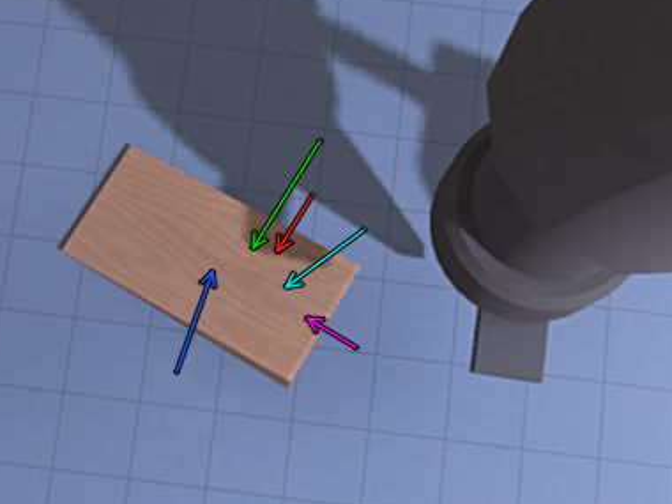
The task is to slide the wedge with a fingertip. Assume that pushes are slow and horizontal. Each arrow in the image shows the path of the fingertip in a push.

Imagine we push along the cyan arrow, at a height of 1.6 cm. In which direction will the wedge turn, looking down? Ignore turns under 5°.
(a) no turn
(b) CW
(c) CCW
b
